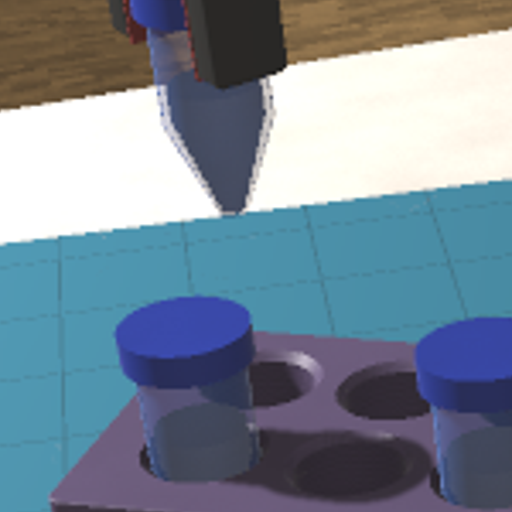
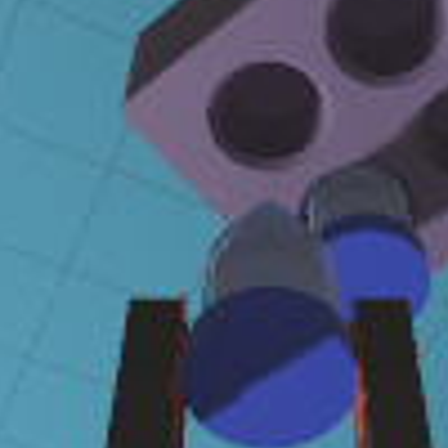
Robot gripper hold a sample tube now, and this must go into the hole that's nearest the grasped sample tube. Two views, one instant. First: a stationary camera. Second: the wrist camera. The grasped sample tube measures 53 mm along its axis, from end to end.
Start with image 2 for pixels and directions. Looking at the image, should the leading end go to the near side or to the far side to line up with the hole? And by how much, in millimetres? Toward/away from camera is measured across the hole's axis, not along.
0.0 mm
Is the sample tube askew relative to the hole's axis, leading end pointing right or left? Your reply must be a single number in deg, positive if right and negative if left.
0
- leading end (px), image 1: (233, 212)
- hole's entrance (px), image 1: (260, 378)
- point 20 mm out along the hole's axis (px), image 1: (247, 298)
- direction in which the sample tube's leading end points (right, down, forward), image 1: [0.04, 0.81, 0.58]
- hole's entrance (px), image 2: (269, 116)
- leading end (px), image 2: (268, 211)
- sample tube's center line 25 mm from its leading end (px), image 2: (268, 284)
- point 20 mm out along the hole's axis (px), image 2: (269, 159)
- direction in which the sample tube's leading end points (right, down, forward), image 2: [0.00, -0.62, 0.78]
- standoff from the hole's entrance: 40.6 mm
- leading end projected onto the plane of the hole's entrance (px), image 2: (268, 116)
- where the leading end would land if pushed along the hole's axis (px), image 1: (259, 378)
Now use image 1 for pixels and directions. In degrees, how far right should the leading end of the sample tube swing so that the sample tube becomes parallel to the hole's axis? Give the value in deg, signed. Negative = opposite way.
0
